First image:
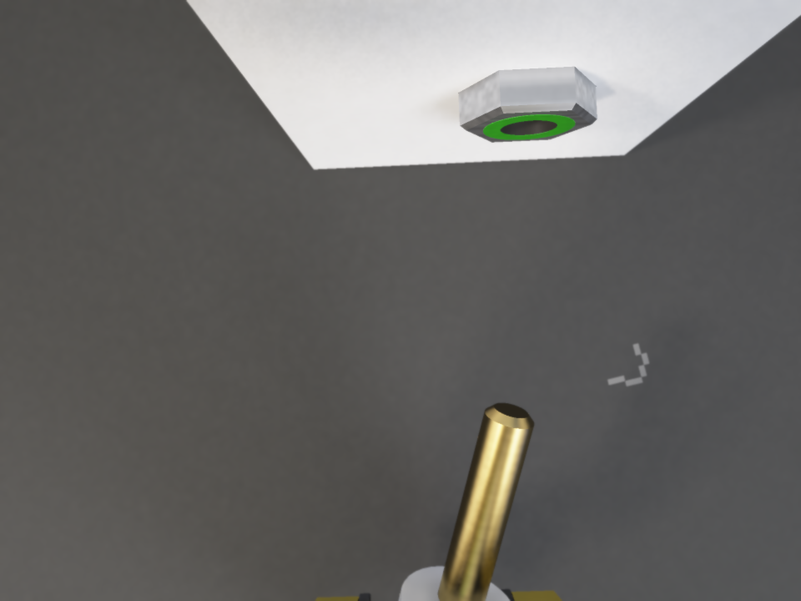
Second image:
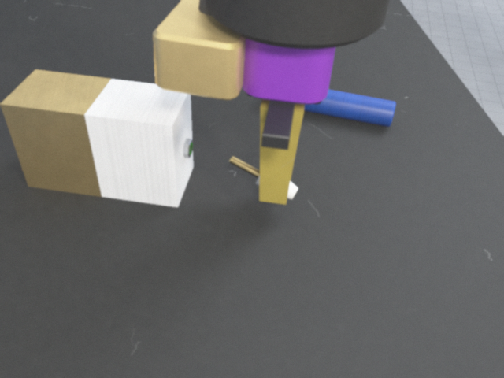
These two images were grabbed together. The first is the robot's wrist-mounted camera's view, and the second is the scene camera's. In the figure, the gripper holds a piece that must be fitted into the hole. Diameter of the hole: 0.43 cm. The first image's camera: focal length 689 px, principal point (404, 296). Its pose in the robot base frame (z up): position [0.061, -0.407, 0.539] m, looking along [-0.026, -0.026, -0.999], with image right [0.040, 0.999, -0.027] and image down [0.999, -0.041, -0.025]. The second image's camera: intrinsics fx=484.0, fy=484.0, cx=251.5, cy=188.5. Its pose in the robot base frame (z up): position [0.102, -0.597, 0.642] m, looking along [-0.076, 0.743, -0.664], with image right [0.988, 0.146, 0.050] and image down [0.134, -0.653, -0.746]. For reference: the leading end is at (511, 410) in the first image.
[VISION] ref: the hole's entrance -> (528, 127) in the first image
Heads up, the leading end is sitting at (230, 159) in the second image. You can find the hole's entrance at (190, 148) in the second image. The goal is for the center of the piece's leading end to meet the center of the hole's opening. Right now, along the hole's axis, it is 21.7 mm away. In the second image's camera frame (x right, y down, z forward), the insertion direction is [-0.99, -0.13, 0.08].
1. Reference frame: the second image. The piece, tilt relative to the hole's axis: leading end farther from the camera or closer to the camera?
Farther

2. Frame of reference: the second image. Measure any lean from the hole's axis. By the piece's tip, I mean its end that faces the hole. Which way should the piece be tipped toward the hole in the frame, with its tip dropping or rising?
dropping

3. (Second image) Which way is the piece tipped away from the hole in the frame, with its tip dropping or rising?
rising

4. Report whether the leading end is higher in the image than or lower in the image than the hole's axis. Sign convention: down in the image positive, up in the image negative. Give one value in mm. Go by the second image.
+2.7

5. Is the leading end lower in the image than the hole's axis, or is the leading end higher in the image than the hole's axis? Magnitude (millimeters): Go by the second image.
Lower, 2.7 mm

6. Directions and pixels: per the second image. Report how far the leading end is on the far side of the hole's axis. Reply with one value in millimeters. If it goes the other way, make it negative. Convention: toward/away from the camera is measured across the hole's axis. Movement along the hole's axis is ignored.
-0.4
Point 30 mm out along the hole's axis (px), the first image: (546, 523)
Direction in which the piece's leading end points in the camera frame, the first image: [0.21, -0.95, -0.23]
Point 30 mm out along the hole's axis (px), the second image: (246, 155)
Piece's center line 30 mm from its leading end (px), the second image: (280, 186)
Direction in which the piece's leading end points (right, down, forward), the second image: [-0.87, -0.48, 0.09]
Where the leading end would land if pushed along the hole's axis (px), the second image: (190, 153)
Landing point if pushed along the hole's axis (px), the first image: (499, 135)

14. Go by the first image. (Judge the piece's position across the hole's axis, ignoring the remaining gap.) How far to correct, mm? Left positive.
-2.3 mm

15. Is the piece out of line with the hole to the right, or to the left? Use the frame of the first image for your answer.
left
